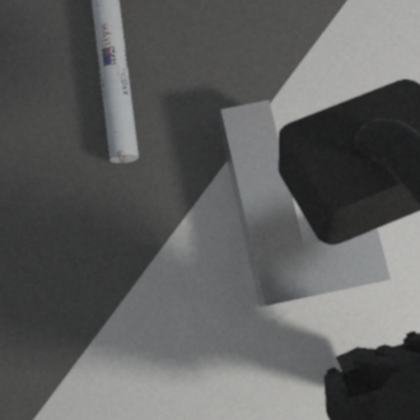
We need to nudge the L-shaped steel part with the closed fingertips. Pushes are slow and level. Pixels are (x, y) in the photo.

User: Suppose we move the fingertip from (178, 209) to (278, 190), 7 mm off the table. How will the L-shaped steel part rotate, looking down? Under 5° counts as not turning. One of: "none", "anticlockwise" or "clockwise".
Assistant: clockwise
